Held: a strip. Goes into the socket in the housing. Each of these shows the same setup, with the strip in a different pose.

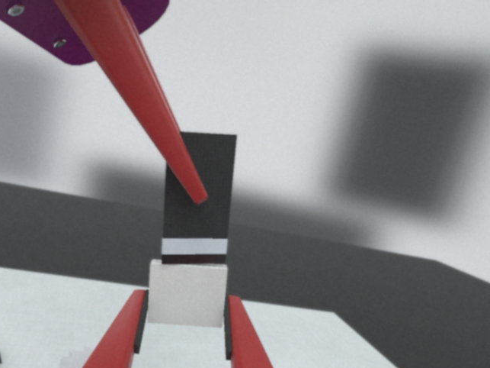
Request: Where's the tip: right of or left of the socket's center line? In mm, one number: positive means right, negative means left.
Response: 1.7
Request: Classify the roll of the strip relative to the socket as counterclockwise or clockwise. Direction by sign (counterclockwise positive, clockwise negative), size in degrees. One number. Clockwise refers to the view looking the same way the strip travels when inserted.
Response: 12
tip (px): (193, 263)
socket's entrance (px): (189, 263)
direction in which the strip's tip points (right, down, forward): [-0.07, 0.95, 0.30]

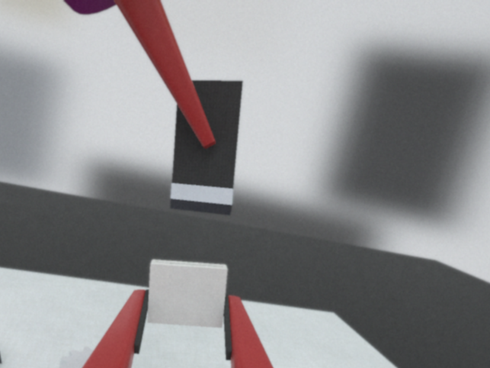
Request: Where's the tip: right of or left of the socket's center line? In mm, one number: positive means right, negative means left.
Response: 2.7
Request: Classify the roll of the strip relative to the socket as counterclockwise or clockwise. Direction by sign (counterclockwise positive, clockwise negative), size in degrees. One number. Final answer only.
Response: -19
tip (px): (199, 211)
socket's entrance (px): (189, 263)
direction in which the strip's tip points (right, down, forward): [-0.07, 0.98, 0.18]

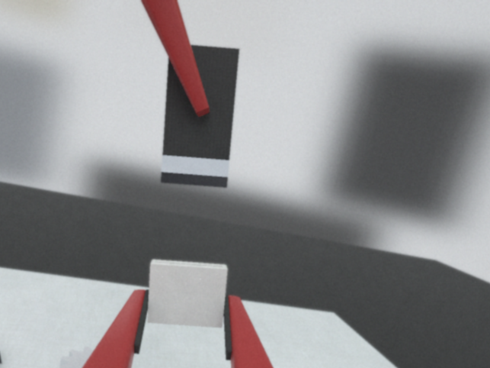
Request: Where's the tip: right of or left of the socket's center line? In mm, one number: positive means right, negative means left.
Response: -0.4
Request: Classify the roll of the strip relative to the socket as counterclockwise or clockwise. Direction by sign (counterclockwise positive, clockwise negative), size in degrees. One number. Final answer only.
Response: 0
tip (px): (193, 185)
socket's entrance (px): (189, 263)
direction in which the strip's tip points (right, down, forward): [-0.08, 0.98, 0.18]

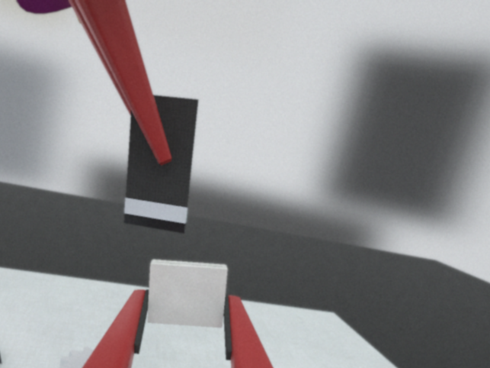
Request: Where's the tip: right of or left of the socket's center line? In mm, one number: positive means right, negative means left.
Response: -14.4
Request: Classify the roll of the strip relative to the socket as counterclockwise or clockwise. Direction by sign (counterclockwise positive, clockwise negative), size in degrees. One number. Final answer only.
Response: -14
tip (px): (153, 227)
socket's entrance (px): (189, 263)
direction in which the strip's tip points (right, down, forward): [-0.11, 0.96, 0.27]

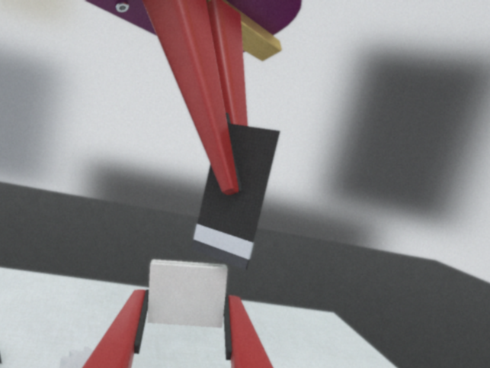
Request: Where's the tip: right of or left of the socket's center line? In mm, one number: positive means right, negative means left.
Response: 10.7
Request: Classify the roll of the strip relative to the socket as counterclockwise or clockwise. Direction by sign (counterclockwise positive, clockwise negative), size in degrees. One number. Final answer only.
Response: -37
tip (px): (218, 258)
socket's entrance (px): (189, 263)
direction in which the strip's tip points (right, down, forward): [-0.21, 0.96, 0.19]
